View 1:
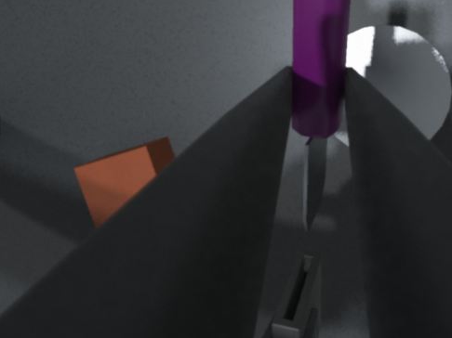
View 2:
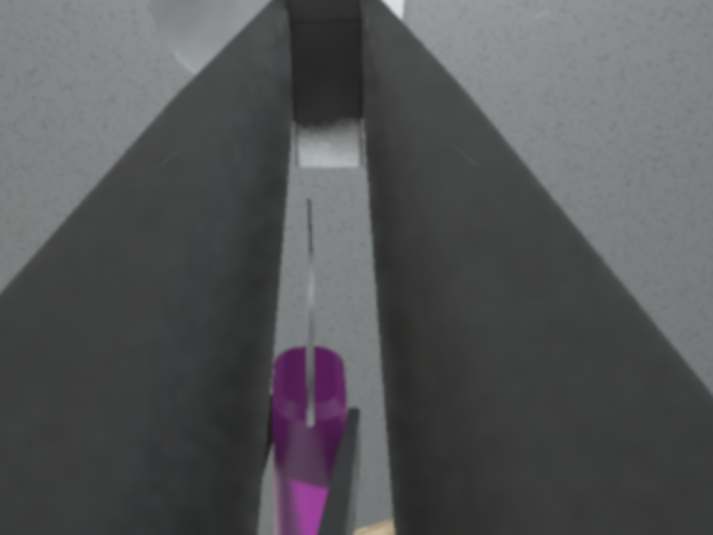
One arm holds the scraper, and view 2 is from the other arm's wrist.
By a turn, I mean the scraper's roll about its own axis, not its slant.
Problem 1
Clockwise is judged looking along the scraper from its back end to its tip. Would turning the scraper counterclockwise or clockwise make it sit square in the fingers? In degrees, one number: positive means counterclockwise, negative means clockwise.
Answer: 14
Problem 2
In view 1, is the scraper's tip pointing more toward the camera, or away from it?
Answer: away
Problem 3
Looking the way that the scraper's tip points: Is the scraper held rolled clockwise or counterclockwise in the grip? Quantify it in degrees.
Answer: clockwise, 14°
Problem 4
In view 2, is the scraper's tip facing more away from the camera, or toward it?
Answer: toward
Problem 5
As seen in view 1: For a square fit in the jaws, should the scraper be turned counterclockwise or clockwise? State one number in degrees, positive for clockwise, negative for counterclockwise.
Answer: -14
